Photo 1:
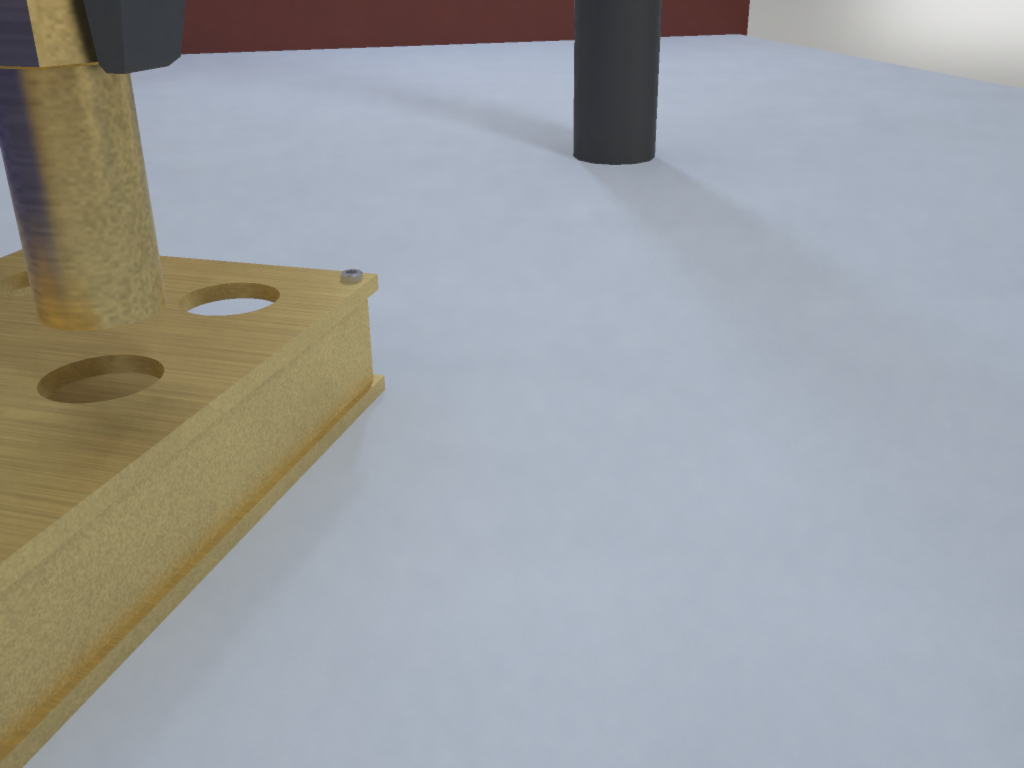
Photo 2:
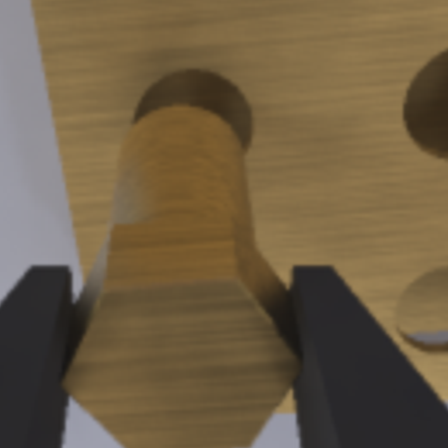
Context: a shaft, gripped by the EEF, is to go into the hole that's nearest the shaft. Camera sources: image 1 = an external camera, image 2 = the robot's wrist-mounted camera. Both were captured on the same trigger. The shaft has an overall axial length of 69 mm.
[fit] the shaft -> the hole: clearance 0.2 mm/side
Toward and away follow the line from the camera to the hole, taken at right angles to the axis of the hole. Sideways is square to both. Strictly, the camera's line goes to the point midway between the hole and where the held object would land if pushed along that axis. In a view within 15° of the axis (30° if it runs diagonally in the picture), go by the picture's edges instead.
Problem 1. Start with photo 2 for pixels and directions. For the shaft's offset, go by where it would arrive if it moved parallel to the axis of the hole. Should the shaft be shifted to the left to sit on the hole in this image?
No
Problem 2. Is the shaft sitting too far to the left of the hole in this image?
Yes
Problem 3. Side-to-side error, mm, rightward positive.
-2.6 mm
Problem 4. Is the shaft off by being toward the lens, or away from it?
Away from the lens, 1.5 mm.
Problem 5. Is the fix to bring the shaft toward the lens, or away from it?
Toward the lens, 1.5 mm.
